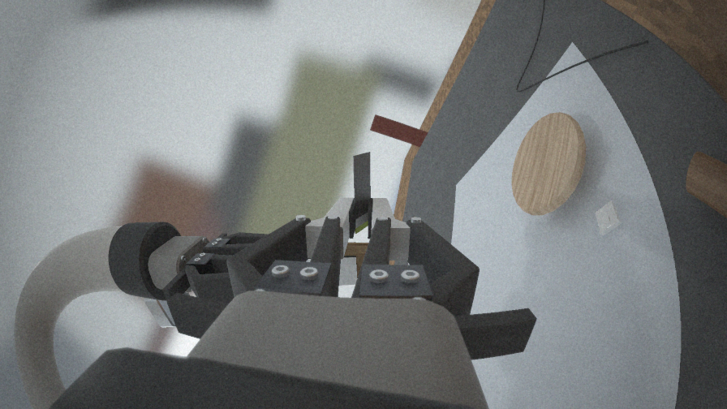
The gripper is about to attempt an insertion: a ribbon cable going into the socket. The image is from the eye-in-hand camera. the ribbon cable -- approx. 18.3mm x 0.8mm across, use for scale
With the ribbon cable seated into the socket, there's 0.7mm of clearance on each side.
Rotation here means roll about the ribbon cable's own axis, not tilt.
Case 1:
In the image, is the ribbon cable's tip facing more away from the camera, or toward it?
Away
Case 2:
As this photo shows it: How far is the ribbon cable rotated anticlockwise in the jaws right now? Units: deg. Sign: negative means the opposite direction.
-30
